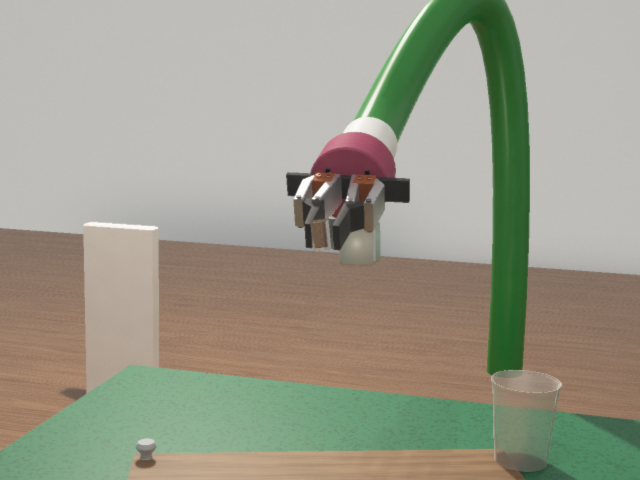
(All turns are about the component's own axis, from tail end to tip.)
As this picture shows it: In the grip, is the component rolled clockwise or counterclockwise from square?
Counterclockwise
